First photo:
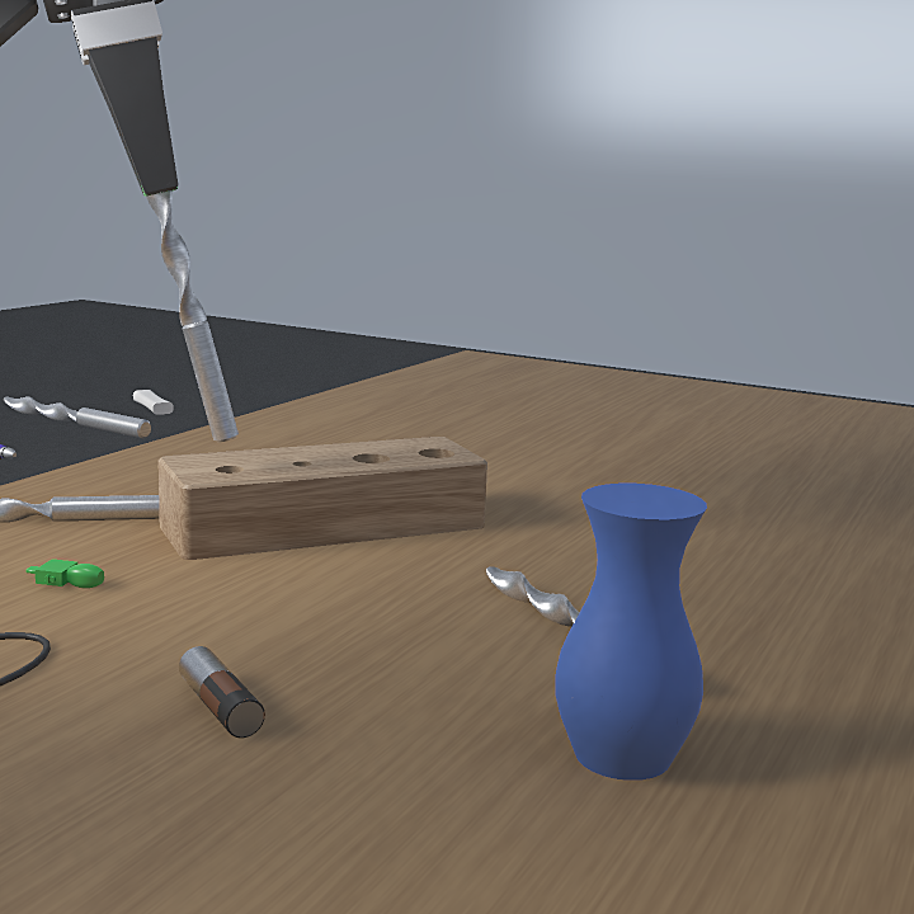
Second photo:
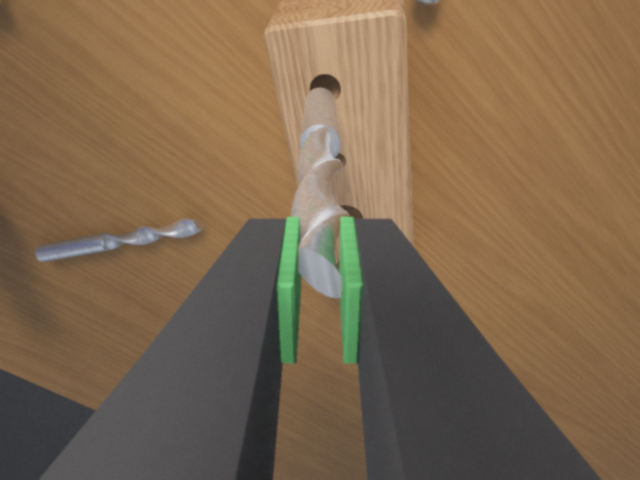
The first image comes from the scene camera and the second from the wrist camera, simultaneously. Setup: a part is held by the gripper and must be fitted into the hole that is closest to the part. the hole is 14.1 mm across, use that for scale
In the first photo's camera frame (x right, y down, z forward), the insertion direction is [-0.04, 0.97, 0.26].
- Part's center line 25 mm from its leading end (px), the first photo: (213, 390)
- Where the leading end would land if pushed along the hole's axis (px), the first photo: (227, 470)
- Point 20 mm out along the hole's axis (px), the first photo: (229, 430)
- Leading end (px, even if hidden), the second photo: (320, 102)
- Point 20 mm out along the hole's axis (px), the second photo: (321, 110)
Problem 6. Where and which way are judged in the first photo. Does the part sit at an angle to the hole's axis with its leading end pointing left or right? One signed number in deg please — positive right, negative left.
15
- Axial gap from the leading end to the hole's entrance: 15.8 mm
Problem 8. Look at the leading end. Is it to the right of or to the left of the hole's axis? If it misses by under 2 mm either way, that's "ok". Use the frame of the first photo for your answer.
ok
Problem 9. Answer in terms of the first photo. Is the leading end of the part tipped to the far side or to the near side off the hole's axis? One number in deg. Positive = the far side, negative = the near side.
-4
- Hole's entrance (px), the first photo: (229, 469)
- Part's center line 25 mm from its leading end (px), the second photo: (320, 117)
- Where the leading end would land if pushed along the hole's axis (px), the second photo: (323, 86)
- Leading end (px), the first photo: (226, 439)
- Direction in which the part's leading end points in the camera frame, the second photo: [0.00, -0.48, 0.88]
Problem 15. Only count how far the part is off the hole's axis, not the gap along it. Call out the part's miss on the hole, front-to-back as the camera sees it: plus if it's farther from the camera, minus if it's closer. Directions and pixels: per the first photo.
-0.9 mm
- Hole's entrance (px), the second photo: (325, 89)
